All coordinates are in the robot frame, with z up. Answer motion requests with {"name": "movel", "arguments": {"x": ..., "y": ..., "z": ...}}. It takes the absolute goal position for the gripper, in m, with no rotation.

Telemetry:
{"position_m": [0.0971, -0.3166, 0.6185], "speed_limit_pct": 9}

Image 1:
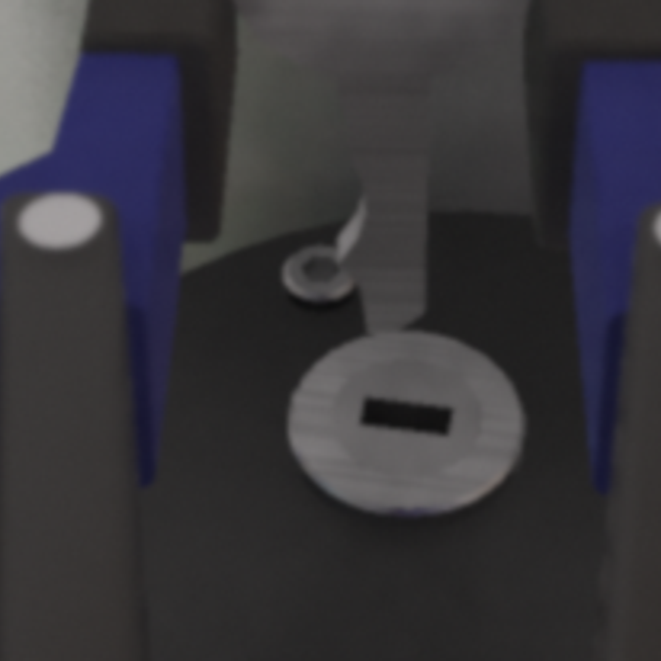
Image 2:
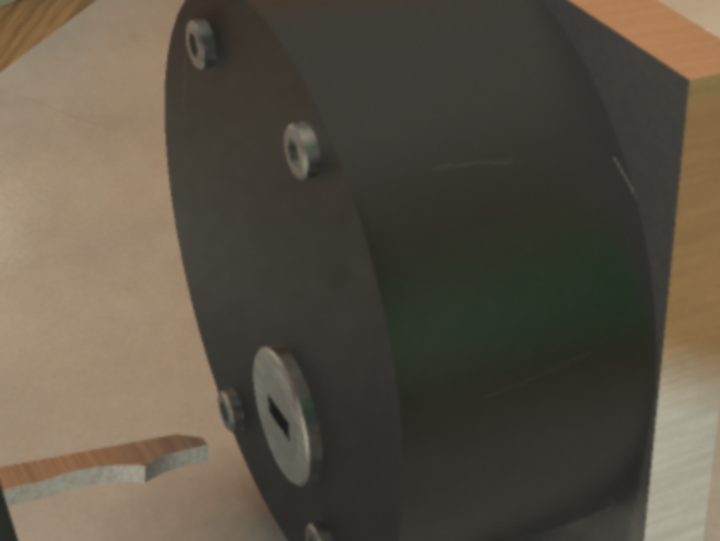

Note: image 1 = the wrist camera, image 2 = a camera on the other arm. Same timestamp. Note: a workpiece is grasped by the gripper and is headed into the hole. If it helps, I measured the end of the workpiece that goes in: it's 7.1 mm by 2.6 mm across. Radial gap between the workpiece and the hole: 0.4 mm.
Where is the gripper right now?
[0.0971, -0.3166, 0.6185]

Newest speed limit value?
9%
